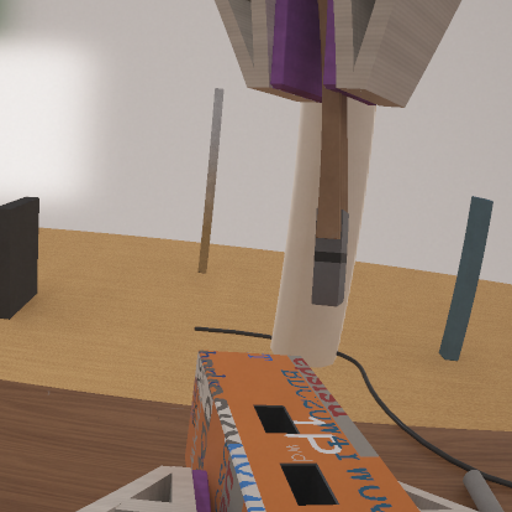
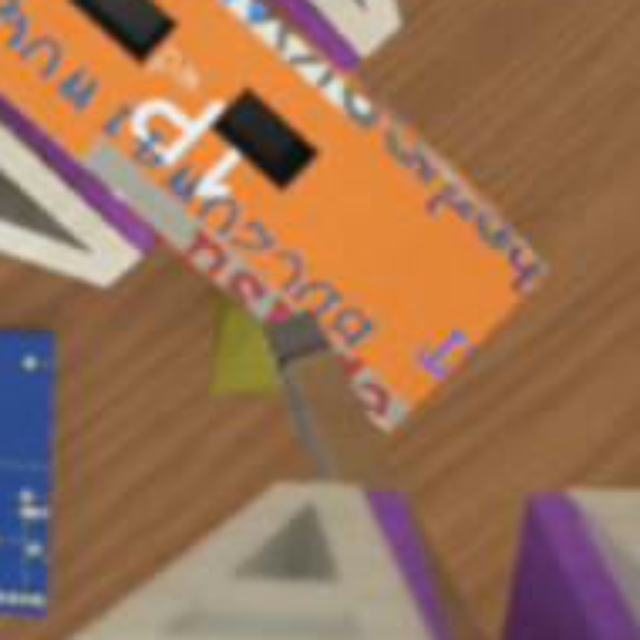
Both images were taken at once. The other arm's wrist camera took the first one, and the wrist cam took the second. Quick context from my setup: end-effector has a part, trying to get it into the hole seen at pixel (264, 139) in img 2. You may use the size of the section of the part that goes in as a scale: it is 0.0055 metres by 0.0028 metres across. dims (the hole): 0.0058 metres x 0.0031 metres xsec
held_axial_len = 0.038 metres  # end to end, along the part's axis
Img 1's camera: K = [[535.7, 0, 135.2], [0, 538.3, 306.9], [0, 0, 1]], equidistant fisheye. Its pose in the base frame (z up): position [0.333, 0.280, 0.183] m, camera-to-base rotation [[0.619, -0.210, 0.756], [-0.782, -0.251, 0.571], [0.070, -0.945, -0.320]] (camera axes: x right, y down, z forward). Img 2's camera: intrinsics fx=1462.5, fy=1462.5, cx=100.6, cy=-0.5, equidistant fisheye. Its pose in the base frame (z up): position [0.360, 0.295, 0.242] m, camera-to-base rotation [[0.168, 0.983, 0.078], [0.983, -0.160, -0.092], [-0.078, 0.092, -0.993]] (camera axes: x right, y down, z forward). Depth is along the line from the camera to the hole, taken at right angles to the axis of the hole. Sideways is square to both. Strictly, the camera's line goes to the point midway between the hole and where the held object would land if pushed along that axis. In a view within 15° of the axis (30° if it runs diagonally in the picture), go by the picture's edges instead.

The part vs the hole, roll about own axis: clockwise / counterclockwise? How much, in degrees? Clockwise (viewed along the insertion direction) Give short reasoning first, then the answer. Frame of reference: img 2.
Across its tip, its midline runs from x=274, y=366 to x=323, y=348
Matched to the hole, that would run from x=281, y=375 to x=316, y=338
So it's rolled about 29° clockwise
Answer: Clockwise, 29 deg

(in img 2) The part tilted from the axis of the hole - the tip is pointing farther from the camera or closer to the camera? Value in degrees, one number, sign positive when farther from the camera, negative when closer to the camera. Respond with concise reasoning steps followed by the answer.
If it were straight, the part would be seen about 22° from end-on
It's seen about 29° from end-on
Its back end leans 29 - 22 = 7° farther from the camera, so its tip points closer to the camera
Answer: -7

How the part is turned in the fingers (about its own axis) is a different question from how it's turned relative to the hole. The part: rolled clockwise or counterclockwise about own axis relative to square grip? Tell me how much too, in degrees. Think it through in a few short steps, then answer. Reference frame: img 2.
Across its tip, its midline runs from x=274, y=366 to x=323, y=348
Square in the fingers, that would run from x=273, y=357 to x=324, y=356
So it's rolled about 22° counterclockwise
Answer: Counterclockwise, 22 deg

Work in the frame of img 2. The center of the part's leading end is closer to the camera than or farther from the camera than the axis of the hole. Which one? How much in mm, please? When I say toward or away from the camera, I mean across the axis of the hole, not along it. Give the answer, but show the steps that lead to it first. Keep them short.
Img 2: tip at x=299, y=357, hole at x=264, y=139
Img 1: tip at x=328, y=303, hole at x=275, y=418
Let g be the gap along the axis, d the offset away from img 2's camera, and s the offset to the right in img 2
s ≈ -1.4 mm
In img 2 it looks 11.7 mm out along the axis: 0.24 g + 0.97 d + 0.03 s = 11.7
In img 1 it looks 12.9 mm out along the axis: 0.9 g + 0.42 d + 0.1 s = 12.9
Solving: g = 10.0 mm, d = 9.6 mm
Answer: Farther, 9.6 mm

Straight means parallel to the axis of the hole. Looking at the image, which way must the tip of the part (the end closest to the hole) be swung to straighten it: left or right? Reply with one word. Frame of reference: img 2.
right

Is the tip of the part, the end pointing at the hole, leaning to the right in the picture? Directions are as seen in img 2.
No
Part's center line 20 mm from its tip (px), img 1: x=335, y=117
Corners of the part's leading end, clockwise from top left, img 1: x=311, y=304, x=319, y=300, x=343, y=302, x=337, y=307
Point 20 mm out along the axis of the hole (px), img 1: x=307, y=209
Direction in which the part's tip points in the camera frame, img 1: [-0.04, 0.99, 0.13]
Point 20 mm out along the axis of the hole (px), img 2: x=296, y=240
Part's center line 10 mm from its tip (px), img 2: x=343, y=446
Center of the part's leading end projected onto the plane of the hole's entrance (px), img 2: x=283, y=296
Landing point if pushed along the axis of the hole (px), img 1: x=312, y=389

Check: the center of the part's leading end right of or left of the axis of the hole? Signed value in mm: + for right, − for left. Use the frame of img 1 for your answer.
3.2

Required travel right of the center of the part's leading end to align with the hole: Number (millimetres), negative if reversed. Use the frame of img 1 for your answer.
-3.2

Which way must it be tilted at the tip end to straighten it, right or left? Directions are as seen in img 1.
left

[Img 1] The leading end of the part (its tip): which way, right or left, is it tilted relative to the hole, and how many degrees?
Right, 5°
